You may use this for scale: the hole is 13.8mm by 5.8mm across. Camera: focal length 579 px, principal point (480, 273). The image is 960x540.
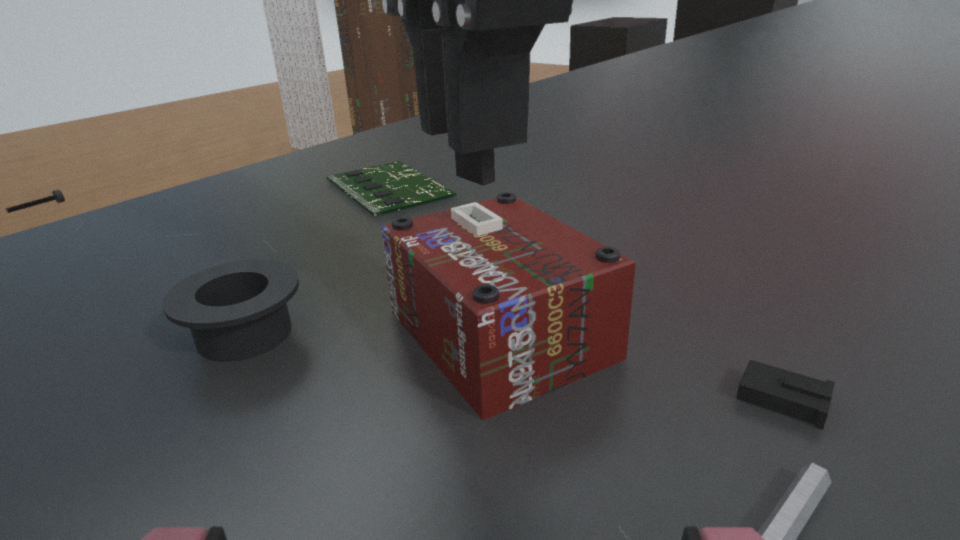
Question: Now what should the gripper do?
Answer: Roll the gripped object 10.2° clockwise, as seen from its top. Then slide it straight in.
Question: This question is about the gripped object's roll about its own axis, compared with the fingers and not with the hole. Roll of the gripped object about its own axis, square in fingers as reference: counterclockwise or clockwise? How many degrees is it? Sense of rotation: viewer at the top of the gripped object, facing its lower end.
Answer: 14.5° counterclockwise
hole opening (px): (476, 213)
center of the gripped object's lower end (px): (475, 179)
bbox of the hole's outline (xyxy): [458, 205, 494, 222]
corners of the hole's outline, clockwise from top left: (458, 208), (473, 205), (494, 218), (478, 222)
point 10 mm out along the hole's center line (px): (474, 183)
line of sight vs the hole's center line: 67.7°
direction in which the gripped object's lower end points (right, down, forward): [0.04, 0.88, 0.47]
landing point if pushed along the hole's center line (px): (476, 213)
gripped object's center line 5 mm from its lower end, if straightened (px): (474, 163)
